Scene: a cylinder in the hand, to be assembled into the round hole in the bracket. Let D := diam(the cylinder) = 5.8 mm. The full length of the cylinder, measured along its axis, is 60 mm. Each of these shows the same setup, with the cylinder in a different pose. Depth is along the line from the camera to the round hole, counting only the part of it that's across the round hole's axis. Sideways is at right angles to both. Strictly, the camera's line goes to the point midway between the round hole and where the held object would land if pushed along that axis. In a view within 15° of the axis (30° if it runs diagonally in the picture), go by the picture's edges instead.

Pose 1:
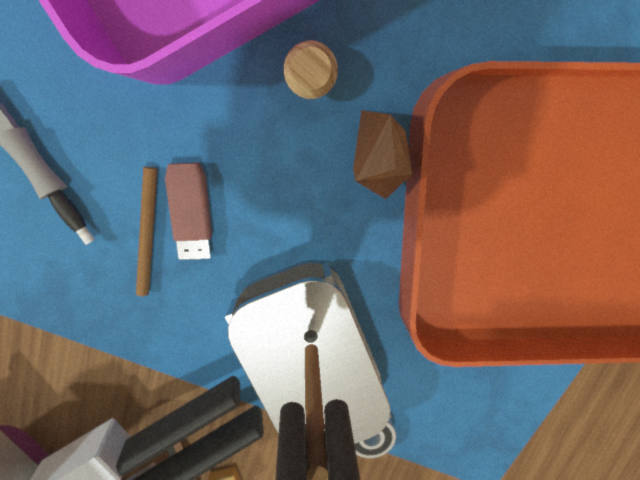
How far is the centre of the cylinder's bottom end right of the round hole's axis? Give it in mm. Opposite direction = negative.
0.0

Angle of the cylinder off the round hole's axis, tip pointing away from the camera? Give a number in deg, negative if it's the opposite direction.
0

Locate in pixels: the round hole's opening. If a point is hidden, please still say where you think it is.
[310, 336]

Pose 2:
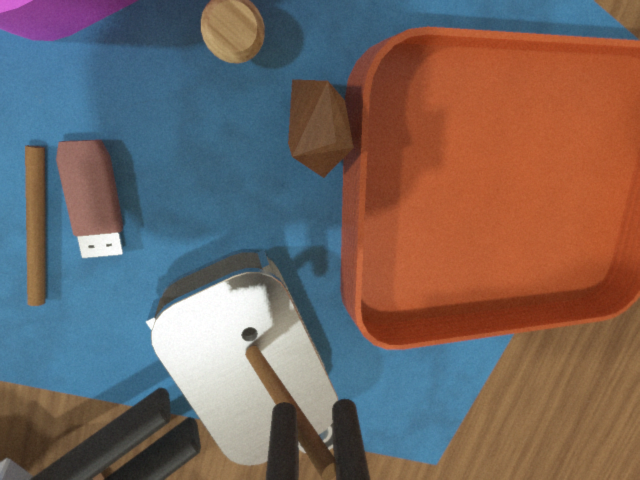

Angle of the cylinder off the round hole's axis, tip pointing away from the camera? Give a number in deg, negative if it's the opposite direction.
-3

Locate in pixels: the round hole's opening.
[249, 334]

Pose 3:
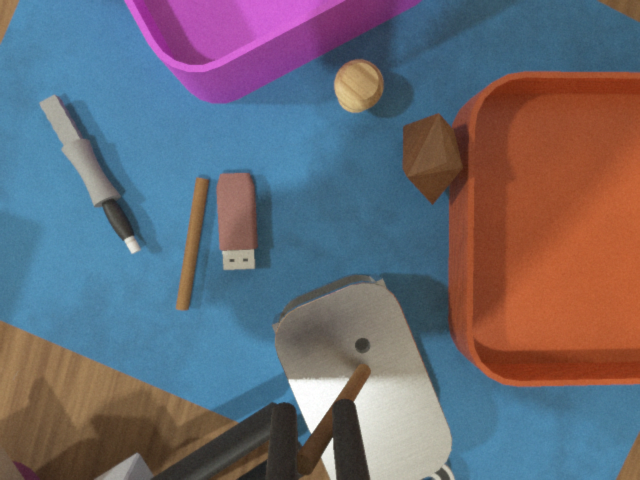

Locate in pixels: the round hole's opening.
[362, 345]

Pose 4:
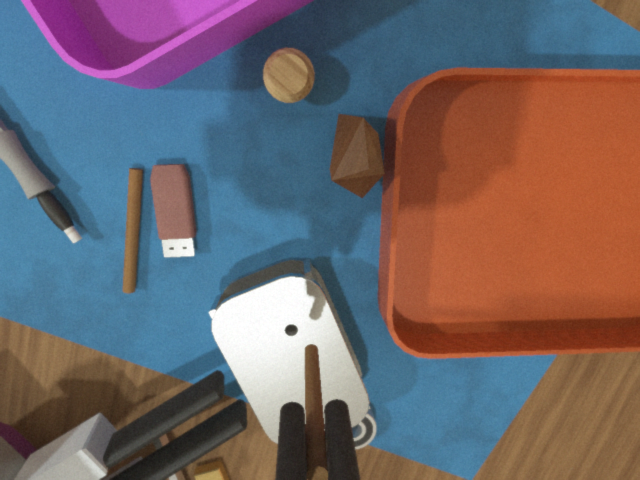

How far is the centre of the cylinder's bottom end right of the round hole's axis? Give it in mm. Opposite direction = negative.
8.3

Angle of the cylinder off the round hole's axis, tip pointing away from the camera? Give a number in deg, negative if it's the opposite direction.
-1

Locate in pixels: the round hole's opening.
[291, 330]

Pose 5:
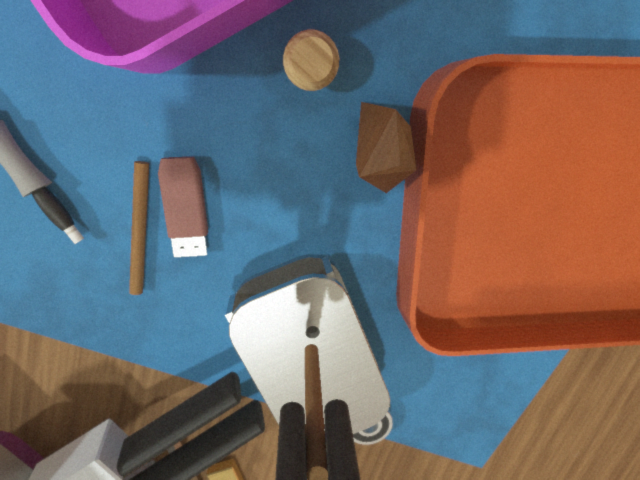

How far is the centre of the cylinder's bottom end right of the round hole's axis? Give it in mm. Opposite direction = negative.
-1.7

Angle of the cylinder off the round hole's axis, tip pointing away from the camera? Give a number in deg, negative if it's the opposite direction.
3

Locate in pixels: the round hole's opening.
[312, 332]

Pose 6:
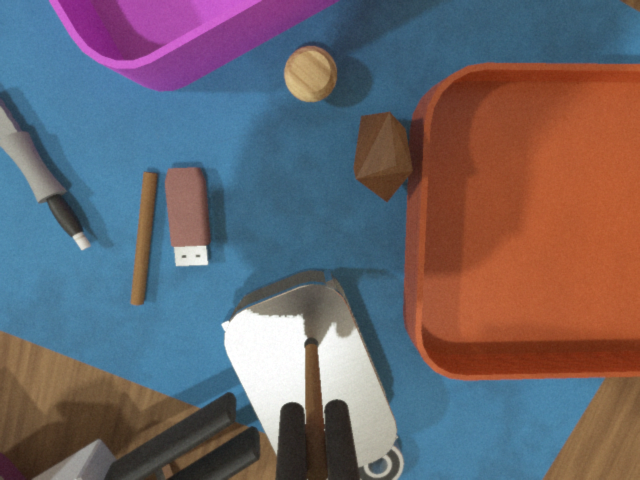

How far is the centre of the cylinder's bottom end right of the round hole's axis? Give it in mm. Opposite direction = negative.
0.0

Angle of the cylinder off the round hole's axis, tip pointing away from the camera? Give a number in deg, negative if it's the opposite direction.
-6

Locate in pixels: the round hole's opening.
[311, 344]

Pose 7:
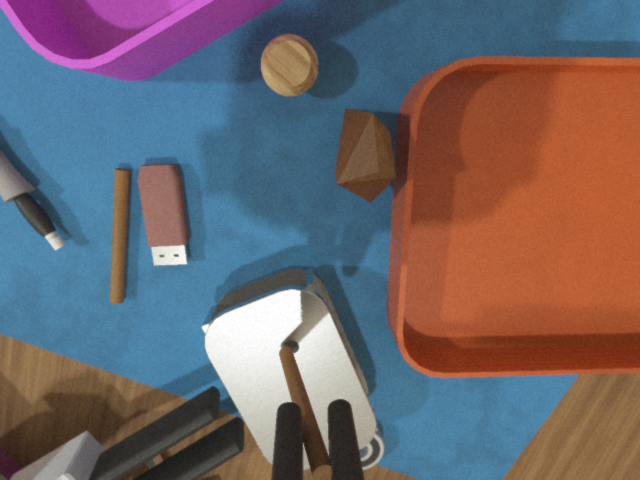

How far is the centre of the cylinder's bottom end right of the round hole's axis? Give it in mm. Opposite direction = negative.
-2.3

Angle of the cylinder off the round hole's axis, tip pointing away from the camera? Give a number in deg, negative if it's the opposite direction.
2

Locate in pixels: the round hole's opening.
[291, 347]

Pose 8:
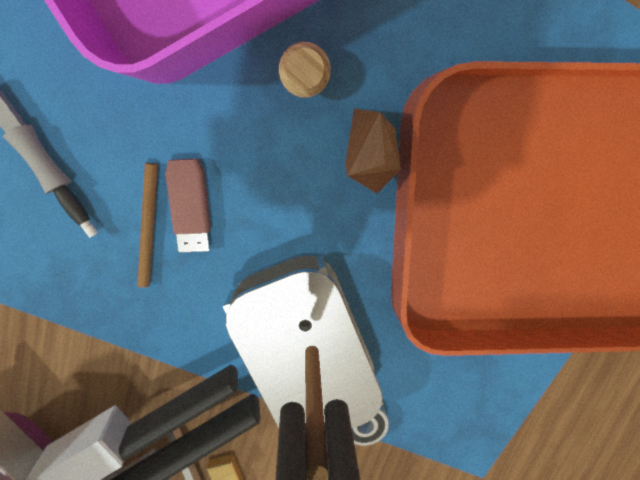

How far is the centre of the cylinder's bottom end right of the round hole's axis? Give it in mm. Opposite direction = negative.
2.5

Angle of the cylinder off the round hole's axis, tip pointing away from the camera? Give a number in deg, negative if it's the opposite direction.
1

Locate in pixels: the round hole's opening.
[305, 325]
